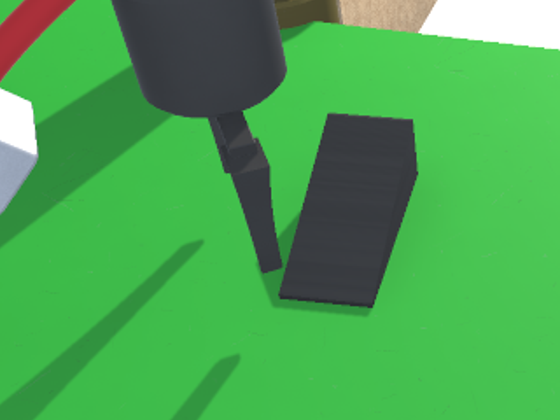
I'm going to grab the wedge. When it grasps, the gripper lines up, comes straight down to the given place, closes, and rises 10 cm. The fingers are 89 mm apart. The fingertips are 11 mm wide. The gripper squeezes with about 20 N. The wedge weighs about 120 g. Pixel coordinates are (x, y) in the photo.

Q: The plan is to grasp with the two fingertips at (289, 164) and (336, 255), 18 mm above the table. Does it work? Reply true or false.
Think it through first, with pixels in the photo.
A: Way in: clear.
The fingers overlap it by 8 mm from their tips.
They meet a corner or a slope.
That's too steep for friction to hold.
Answer: false
